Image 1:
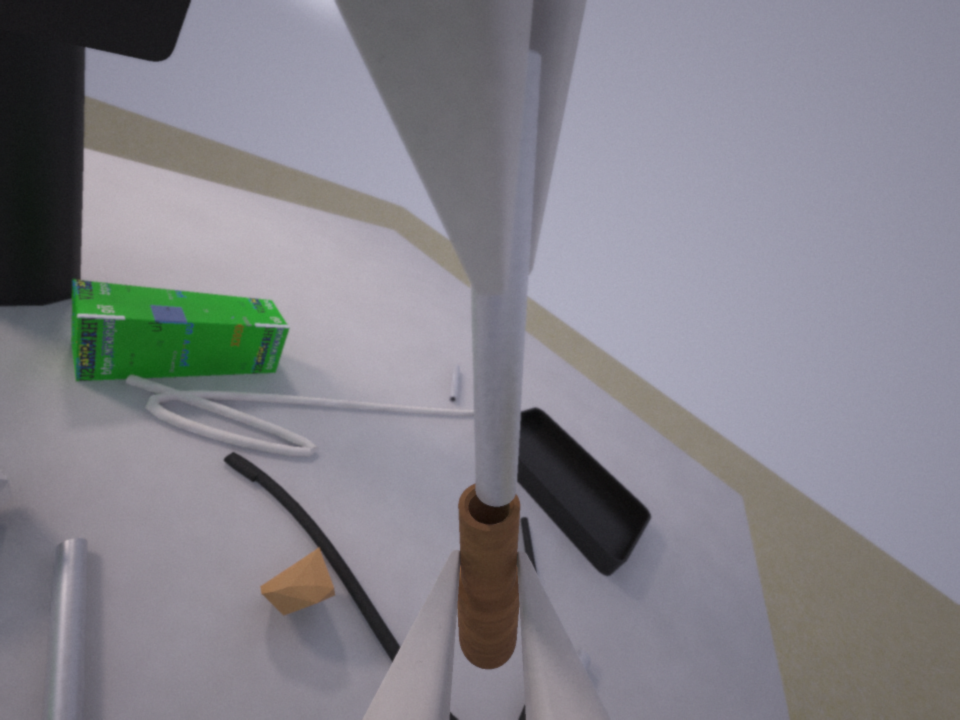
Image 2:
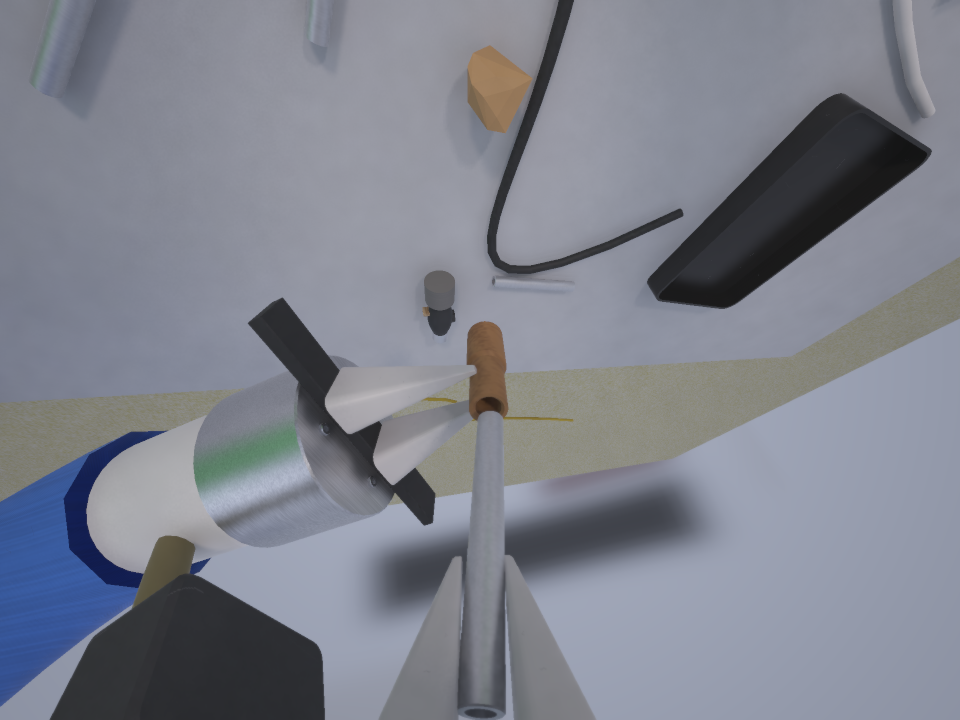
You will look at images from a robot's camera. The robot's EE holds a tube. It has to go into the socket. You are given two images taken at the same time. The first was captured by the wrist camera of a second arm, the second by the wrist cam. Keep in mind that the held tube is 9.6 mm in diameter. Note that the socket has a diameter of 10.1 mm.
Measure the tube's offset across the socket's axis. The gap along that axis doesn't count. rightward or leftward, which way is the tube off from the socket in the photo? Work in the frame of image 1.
rightward

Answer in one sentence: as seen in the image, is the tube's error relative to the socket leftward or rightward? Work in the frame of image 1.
Its error is rightward.

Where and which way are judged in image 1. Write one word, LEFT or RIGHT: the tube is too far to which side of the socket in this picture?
RIGHT

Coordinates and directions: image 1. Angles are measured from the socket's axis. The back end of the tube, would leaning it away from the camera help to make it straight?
Yes

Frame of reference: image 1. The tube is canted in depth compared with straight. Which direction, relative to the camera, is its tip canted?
Away from the camera

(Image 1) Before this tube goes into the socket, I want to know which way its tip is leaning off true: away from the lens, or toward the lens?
Away from the lens
